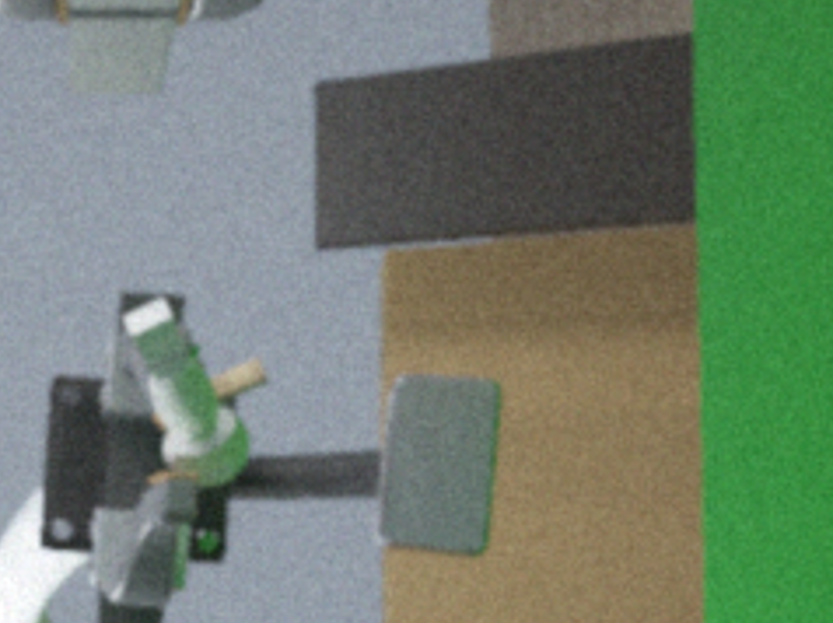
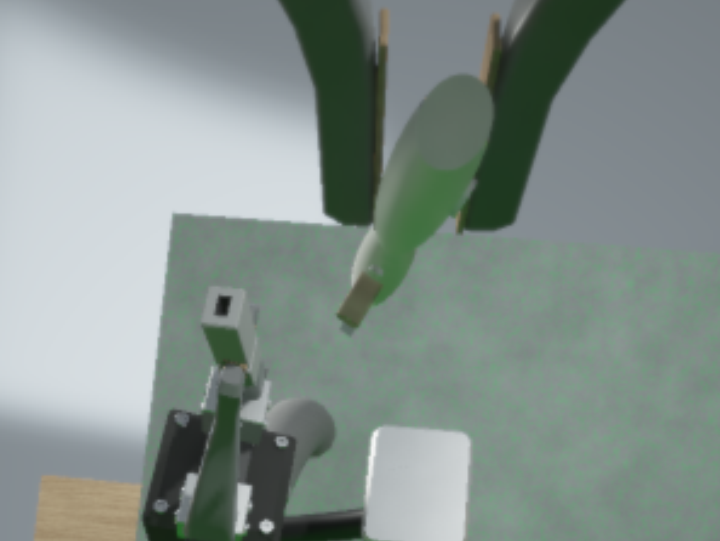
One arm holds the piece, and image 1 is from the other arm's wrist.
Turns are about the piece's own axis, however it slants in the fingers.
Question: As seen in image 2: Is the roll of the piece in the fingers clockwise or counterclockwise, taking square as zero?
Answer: clockwise

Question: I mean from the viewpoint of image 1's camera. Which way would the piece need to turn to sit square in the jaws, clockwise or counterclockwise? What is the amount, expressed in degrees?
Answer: 28° clockwise

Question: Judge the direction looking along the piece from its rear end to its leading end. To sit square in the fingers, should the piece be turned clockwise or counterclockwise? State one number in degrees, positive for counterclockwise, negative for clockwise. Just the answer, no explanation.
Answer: 28

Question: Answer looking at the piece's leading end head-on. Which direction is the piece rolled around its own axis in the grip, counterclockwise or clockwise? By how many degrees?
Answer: 28° counterclockwise
